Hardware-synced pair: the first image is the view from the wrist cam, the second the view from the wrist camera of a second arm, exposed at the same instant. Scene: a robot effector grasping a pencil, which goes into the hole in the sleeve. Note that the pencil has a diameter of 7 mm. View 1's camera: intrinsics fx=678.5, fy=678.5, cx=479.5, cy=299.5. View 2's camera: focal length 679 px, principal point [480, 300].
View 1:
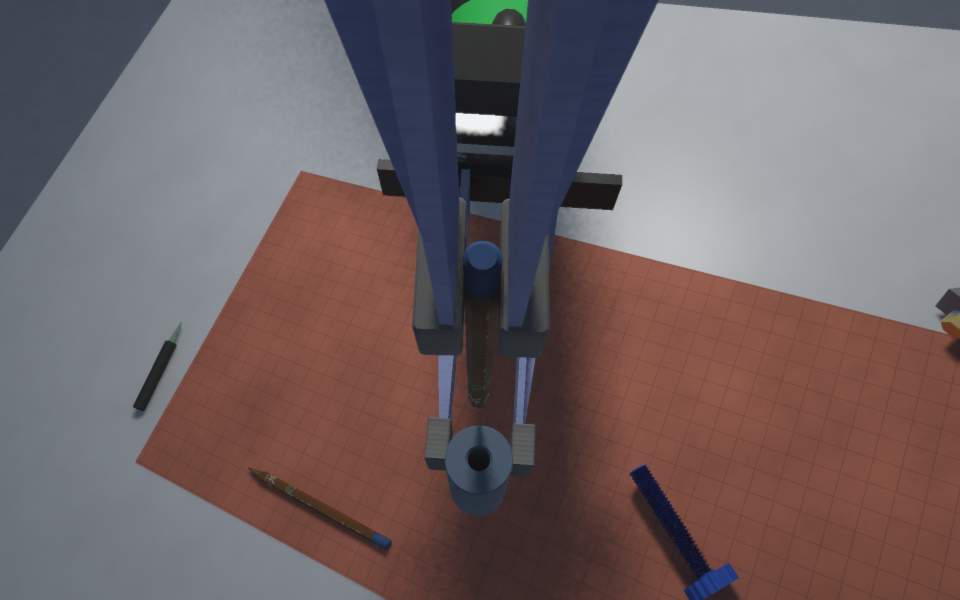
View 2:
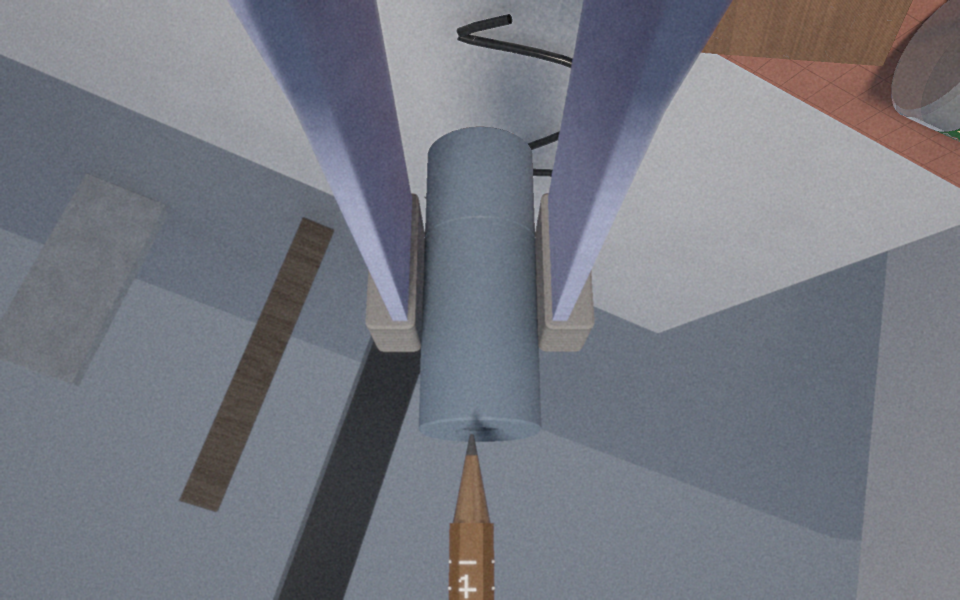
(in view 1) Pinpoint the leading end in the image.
[478, 407]
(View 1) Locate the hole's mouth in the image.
[478, 459]
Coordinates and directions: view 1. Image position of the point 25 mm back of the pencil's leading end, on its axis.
[479, 390]
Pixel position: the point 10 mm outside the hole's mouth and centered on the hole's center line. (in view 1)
[479, 453]
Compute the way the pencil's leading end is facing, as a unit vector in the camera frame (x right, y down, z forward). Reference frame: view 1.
[-0.01, 0.36, 0.93]
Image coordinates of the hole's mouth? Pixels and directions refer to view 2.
[479, 431]
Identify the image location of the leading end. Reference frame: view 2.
[471, 434]
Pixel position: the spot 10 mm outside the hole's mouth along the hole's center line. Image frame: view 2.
[479, 486]
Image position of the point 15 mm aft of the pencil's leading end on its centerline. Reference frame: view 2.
[471, 531]
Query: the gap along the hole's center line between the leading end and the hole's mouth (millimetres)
3.6
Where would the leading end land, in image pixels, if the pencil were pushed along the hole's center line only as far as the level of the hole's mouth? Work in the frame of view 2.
[471, 412]
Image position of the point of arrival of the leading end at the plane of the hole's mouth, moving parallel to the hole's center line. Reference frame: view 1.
[478, 410]
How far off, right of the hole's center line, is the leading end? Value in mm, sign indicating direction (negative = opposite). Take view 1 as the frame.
-0.1
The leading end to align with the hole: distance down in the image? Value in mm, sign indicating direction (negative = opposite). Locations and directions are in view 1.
17.1
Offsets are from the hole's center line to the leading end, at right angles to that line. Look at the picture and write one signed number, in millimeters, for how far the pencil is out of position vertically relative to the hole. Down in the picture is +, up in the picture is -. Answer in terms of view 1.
-17.1 mm
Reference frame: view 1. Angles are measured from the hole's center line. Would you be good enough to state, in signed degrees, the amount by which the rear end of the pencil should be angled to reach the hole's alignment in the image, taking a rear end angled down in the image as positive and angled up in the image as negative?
-2.9°
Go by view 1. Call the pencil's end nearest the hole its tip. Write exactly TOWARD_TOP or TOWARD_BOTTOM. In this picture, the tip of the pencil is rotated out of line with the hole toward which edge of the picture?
TOWARD_TOP
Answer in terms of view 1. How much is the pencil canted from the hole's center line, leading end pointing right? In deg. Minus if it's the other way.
0.1
